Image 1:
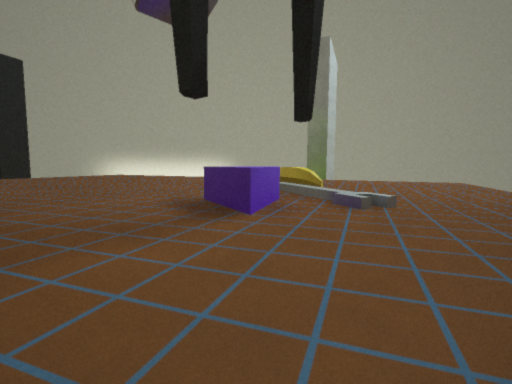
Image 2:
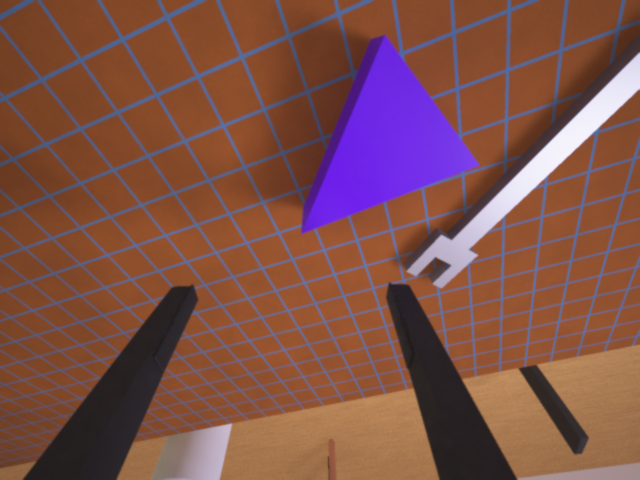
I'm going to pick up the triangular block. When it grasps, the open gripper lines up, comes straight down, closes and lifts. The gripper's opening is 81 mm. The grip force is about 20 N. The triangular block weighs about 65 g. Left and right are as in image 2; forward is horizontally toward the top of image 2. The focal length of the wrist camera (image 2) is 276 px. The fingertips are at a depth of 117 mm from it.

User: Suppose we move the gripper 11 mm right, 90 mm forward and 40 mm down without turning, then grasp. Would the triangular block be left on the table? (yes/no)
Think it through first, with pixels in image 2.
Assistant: Open fingertips: [204, 32] and [427, 33]
Their height above the table: 18 mm
Way in: clear.
The fingers overlap it by 10 mm from their tips.
They only catch its edge, so the first finger pushes it aside.
Answer: yes

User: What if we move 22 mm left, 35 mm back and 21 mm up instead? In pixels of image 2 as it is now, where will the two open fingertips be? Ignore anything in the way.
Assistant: [146, 386] and [335, 383]

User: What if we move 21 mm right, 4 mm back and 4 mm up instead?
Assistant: [244, 303] and [436, 301]
